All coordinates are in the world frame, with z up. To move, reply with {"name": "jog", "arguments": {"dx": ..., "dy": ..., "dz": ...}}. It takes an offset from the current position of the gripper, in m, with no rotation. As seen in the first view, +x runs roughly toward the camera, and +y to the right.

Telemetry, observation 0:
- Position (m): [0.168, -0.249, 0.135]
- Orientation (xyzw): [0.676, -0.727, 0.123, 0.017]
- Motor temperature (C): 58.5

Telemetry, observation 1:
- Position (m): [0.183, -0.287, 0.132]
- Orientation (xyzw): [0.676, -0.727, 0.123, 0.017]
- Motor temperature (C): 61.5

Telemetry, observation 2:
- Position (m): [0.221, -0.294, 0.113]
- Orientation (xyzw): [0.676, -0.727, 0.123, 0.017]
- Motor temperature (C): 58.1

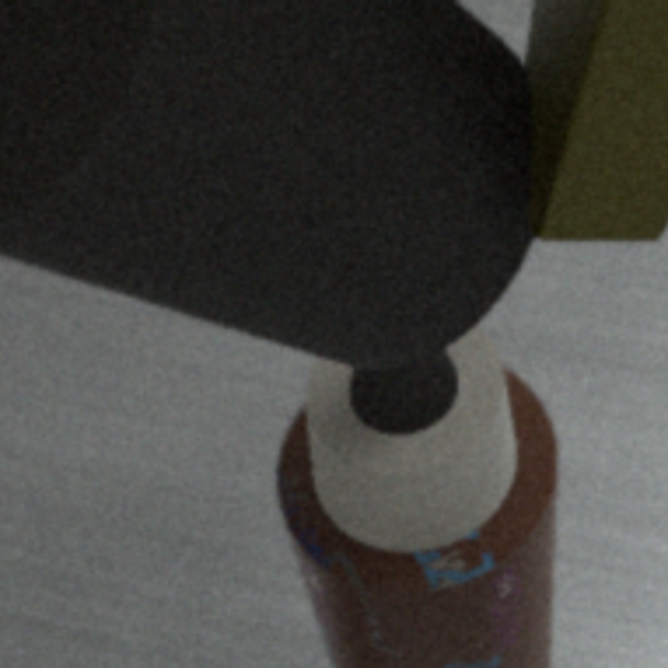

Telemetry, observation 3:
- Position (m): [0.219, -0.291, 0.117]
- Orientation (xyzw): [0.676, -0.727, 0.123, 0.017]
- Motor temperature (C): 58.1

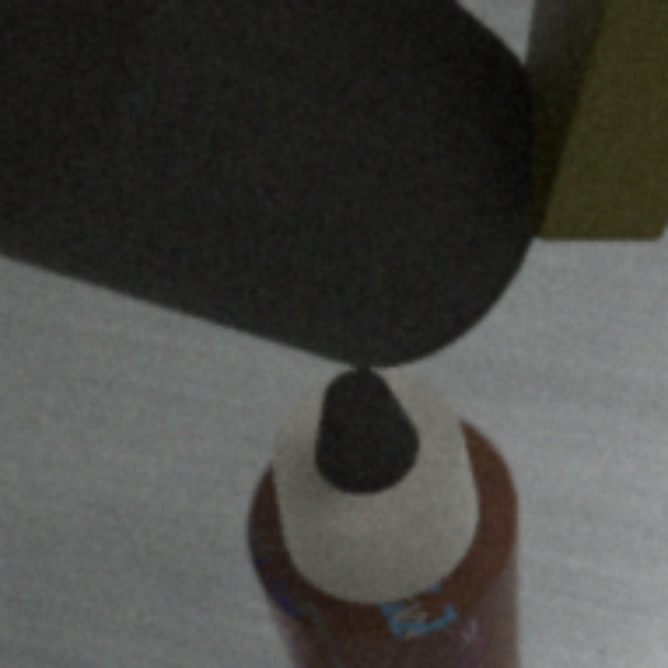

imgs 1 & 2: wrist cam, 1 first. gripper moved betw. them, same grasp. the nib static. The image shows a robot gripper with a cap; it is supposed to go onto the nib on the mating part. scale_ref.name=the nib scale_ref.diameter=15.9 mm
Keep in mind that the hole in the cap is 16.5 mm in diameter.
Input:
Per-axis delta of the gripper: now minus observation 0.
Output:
[0.051, -0.042, -0.018]

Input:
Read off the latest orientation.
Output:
[0.676, -0.727, 0.123, 0.017]
